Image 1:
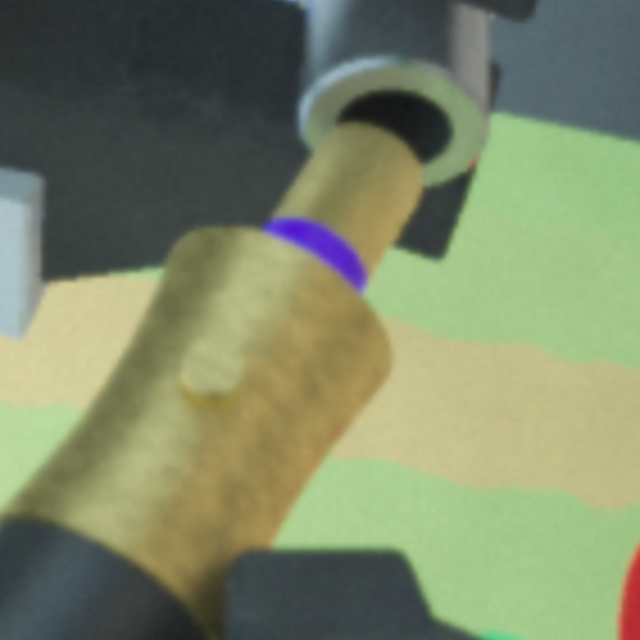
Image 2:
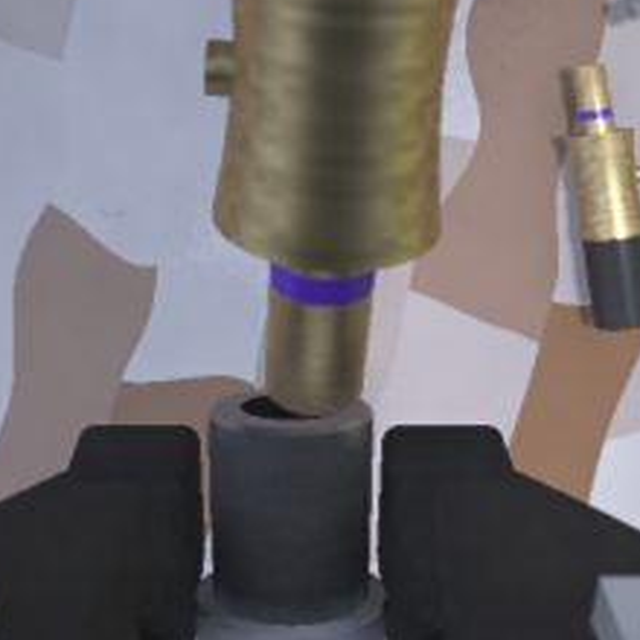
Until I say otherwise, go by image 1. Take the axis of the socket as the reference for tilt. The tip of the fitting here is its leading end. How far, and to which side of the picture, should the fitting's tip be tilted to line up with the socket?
22° to the left
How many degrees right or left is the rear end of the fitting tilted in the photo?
22° left.
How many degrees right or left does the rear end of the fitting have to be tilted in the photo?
22° right.
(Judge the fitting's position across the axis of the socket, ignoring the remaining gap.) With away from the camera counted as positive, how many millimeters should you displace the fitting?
-1.4 mm
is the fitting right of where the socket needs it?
no
